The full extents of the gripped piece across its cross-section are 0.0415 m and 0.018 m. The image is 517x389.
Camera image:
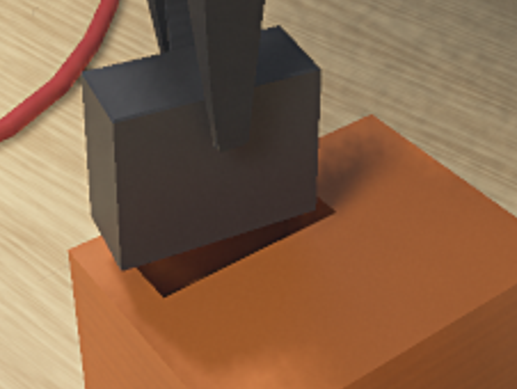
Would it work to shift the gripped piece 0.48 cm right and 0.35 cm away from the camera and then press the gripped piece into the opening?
Not yet. Swing the gripped piece's tail end 2° left, pivoting on its bottom. Turn it 9° counterclockwise, as seen from its tail end. Then make that move, and guide it straight in.
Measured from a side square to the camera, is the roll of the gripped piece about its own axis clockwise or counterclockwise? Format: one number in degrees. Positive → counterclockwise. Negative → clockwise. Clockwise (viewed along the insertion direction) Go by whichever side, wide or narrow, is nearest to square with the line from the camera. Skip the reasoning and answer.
22
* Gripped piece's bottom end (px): (204, 214)
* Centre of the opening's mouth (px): (229, 229)
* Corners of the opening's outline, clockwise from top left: (116, 247), (285, 169), (336, 212), (163, 298)
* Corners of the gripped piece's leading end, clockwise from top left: (94, 218), (276, 164), (312, 210), (122, 271)
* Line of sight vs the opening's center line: 51°
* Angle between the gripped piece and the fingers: 4°
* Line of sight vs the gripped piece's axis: 50°
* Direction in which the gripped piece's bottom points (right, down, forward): [-0.05, 0.89, 0.46]
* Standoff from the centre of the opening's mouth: 0.72 cm
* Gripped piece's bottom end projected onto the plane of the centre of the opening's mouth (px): (206, 242)
